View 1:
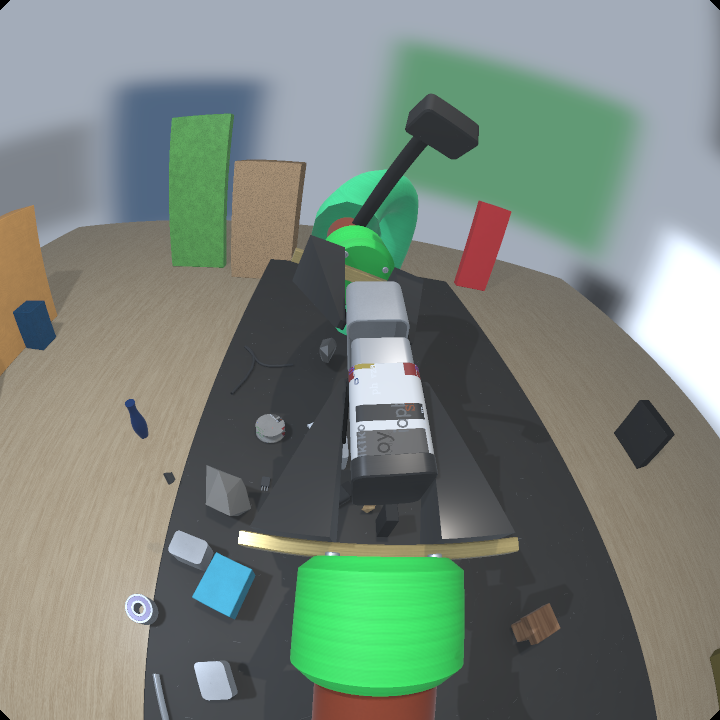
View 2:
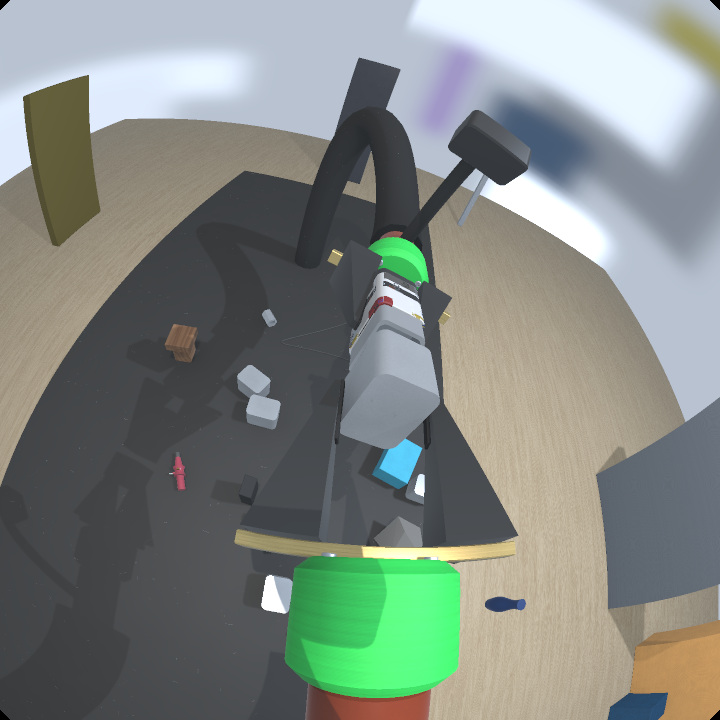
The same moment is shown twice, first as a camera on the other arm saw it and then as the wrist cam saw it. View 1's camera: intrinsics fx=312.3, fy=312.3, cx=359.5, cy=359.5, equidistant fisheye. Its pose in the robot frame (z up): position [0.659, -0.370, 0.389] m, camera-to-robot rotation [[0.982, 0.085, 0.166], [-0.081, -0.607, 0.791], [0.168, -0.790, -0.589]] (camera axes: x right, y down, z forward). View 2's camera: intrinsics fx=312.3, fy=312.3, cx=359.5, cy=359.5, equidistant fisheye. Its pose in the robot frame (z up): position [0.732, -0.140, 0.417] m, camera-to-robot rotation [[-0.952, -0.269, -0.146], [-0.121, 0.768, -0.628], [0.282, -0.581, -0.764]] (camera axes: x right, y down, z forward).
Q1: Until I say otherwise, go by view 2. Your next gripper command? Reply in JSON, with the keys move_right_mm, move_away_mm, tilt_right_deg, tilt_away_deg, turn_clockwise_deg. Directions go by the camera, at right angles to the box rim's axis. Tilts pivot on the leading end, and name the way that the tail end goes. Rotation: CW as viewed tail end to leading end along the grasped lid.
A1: {"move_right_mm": 0.0, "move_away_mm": -0.3, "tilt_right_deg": 0, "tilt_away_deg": 0, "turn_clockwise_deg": 0}

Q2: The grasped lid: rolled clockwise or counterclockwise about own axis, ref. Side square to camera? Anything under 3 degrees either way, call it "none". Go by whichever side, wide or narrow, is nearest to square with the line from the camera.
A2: Clockwise

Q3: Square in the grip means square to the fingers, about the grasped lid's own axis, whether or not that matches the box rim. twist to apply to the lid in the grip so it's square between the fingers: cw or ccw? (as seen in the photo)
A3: ccw
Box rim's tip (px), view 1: [378, 365]
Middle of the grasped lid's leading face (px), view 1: [376, 349]
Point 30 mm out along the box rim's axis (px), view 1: [374, 324]
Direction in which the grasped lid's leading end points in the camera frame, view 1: [0.04, 0.77, -0.64]
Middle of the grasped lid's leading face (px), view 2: [386, 369]
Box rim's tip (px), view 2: [385, 356]
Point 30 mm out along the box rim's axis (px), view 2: [386, 396]
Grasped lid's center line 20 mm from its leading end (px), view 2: [386, 397]
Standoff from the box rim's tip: 11 mm
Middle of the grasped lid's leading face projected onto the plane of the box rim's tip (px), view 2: [386, 356]
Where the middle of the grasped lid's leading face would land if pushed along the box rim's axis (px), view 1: [378, 365]

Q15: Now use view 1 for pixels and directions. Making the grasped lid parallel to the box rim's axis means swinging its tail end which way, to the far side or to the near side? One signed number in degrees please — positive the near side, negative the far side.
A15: 0
